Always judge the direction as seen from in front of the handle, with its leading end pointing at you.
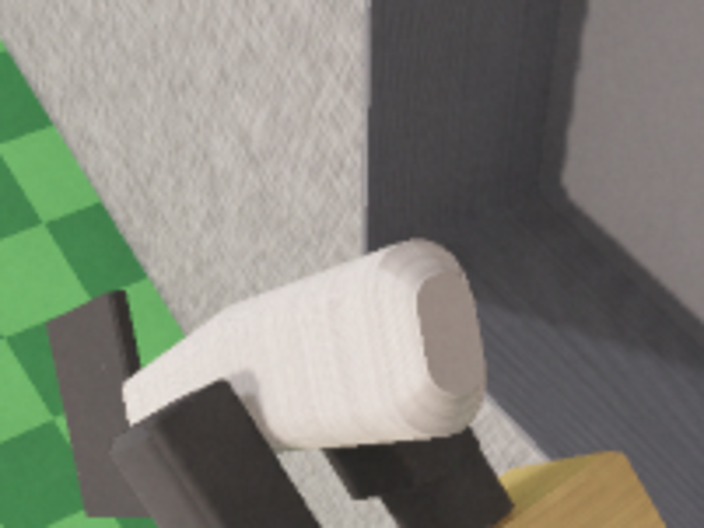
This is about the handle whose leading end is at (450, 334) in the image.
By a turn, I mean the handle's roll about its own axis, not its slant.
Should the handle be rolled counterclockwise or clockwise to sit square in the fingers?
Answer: Counterclockwise

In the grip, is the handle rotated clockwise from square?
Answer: Yes
